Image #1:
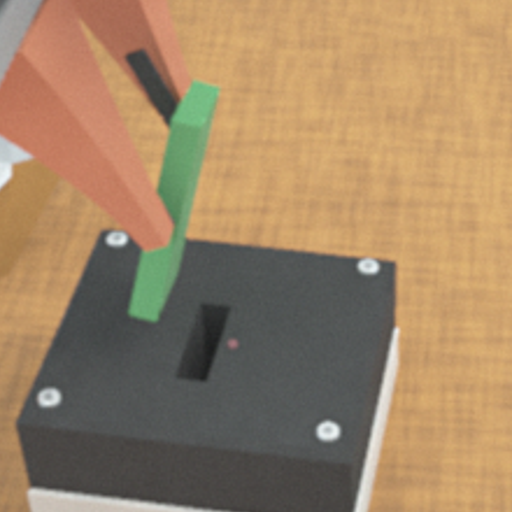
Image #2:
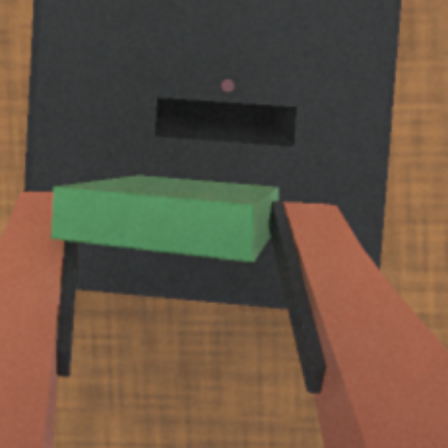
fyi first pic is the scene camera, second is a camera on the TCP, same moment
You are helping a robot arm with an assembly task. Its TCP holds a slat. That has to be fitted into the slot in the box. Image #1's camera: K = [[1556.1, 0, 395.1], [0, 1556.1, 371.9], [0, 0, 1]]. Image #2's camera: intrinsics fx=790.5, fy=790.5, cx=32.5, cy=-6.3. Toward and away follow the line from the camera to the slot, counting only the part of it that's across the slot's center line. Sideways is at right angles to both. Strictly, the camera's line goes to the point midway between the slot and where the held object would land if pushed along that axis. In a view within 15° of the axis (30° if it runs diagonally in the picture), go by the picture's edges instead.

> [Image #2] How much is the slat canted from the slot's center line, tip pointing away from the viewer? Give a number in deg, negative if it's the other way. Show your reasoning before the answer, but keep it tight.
Tip at [205, 199]
30 mm back along its center line: [170, 213]
If it were straight, that would be at [235, 279]
The difference has a component of 80.5 px toward the viewer
At about 8.39 px/mm, that's 80.5 / 8.39 = 9.6 mm
Its back end leans asin(9.6 / 30) = 19° that way, so its tip points away from the viewer
Final answer: 19
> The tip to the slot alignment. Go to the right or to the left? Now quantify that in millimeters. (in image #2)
8.1 mm right
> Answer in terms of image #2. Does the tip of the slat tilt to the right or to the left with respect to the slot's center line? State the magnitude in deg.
7° right
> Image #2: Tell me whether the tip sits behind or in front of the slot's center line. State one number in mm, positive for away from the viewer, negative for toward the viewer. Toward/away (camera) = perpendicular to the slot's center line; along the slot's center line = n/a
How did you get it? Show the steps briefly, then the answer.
Image #2: tip at [205, 199], slot at [225, 121]
Image #1: tip at [153, 293], slot at [203, 341]
Let g be the gap along the axis, d the offset away from image #2's camera, and s the offset to the right in image #2
s ≈ -8.1 mm
In image #2 it looks 8.5 mm out along the axis: 0.25 g + 0.96 d + 0.12 s = 8.5
In image #1 it looks 10.5 mm out along the axis: 0.72 g - 0.14 d - 0.67 s = 10.5
Solving: g = 8.5 mm, d = 7.6 mm
Final answer: 7.6
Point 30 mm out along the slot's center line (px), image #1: [192, 227]
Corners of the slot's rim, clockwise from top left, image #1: [200, 302], [231, 306], [206, 382], [174, 378]
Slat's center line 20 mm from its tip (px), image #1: [173, 207]
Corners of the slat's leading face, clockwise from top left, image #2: [138, 175], [278, 187], [278, 225], [137, 211]
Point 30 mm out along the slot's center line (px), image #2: [258, 173]
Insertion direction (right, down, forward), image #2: [0.10, -0.06, 0.99]
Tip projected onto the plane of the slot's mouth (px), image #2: [200, 183]
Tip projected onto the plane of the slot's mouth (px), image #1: [157, 324]
